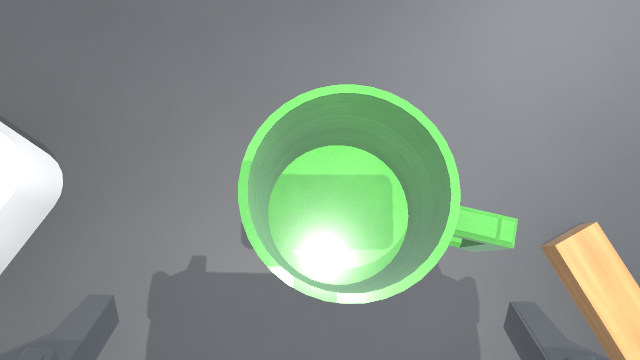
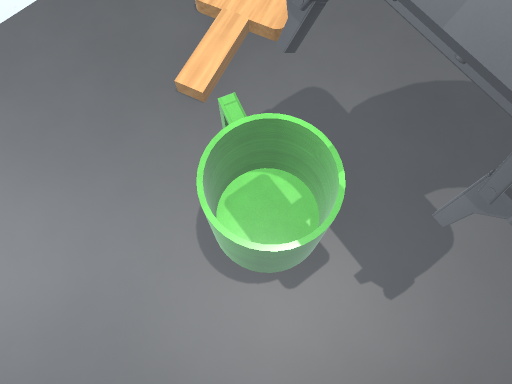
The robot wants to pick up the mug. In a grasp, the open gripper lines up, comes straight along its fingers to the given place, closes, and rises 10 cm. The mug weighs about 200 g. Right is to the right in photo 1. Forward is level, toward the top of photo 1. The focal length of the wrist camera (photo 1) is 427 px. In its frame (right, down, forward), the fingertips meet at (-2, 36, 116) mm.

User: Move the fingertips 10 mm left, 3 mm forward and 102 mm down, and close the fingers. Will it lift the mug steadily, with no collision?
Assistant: No
